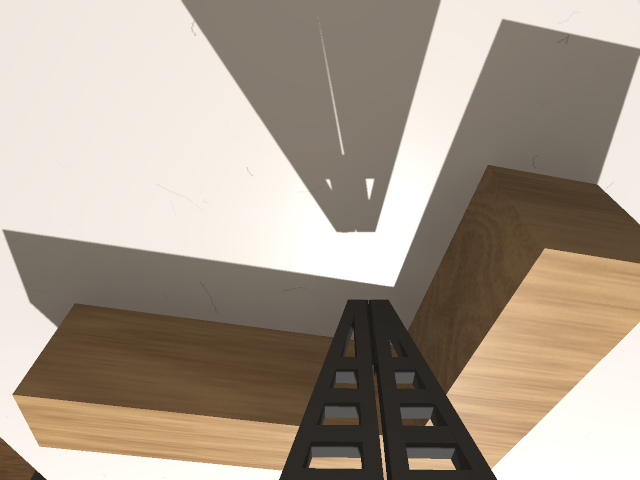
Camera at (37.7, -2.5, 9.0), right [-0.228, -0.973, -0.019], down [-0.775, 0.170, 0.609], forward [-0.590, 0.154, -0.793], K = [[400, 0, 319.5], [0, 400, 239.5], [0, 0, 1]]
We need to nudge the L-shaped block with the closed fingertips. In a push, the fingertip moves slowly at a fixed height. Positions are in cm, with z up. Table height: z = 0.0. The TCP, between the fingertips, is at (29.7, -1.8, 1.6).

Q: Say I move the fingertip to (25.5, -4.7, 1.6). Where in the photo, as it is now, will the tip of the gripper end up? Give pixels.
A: (478, 382)

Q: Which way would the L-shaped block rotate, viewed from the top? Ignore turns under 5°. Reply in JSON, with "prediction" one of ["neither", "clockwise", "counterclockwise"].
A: {"prediction": "clockwise"}
